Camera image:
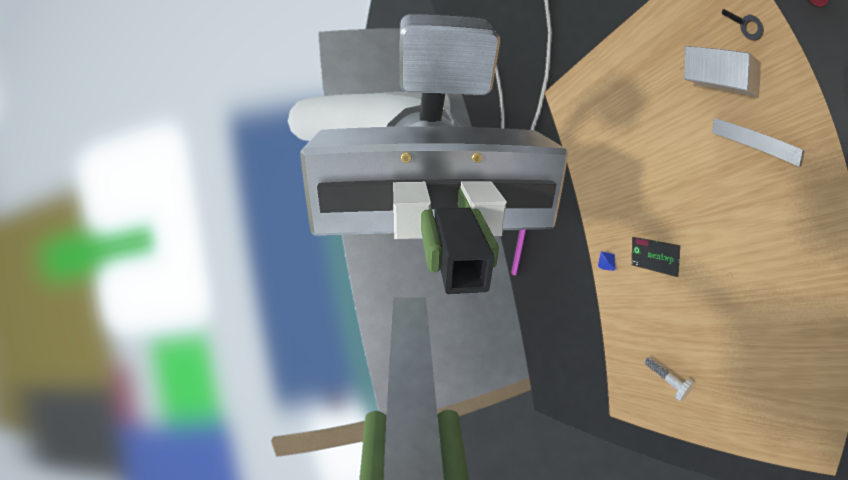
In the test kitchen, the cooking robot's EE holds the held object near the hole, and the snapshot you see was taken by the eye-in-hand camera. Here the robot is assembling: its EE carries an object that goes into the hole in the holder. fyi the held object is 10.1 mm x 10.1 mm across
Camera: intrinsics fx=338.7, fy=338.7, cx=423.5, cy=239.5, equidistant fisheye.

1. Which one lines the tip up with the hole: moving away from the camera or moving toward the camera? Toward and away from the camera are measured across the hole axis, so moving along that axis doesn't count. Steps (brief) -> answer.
Tip at [409, 310], hole at [469, 275]
Gap along the axis ≈ 4.6 mm
Pushed straight in, it lands at [409, 301]
Its miss has a component of 13.7 px away from the camera
Scale that way ≈ 2.4 px/mm
Offset = 13.7 / 2.4 = 5.7 mm
So: Toward
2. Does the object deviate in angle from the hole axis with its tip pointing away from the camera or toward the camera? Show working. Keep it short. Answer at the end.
Tip at [409, 310]
50 mm back along its center line: [412, 443]
If it were straight, that would be at [423, 459]
The difference has a component of 15.6 px toward the camera
At about 1.95 px/mm, that's 15.6 / 1.95 = 8.0 mm
Its tail end leans asin(8.0 / 50) = 9° that way, so its tip points away from the camera
So: Away
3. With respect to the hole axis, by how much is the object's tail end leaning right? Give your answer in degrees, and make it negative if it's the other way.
-1
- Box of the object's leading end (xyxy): [393, 296, 425, 323]
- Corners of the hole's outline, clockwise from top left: [454, 261], [487, 260], [483, 287], [451, 289]
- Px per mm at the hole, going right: 3.1
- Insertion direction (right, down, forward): [-0.09, -0.50, 0.86]
